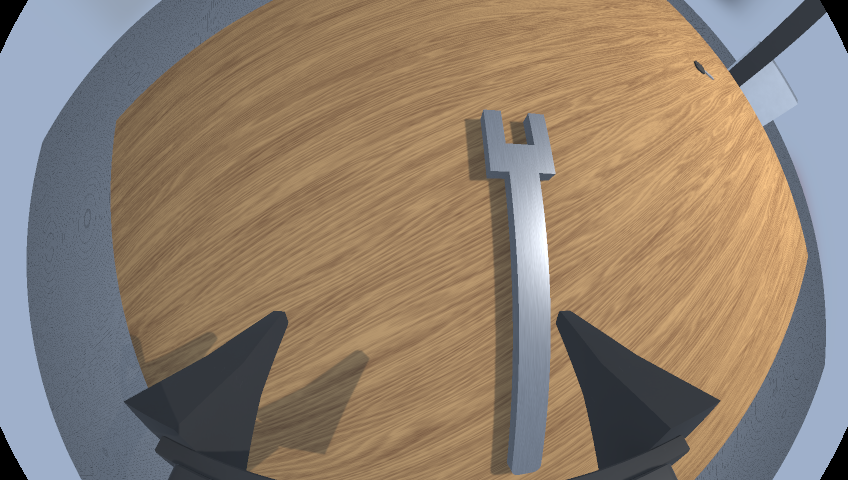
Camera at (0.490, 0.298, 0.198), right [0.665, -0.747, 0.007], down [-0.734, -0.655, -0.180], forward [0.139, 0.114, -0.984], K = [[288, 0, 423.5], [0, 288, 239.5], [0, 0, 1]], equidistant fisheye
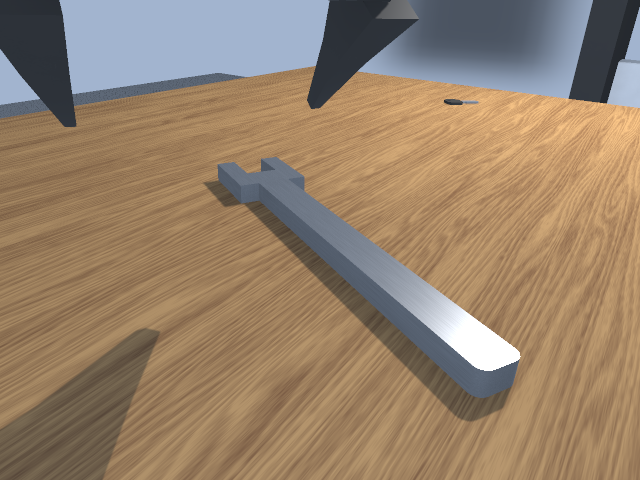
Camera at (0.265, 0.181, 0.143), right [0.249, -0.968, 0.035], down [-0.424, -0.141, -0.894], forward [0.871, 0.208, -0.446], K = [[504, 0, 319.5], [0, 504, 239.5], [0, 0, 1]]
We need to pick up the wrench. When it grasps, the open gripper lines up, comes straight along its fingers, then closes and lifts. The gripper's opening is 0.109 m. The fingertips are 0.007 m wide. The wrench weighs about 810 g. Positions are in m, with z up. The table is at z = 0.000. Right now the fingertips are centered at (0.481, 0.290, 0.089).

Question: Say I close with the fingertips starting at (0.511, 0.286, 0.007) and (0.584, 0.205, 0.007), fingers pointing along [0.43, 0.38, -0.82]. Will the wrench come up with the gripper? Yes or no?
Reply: Yes
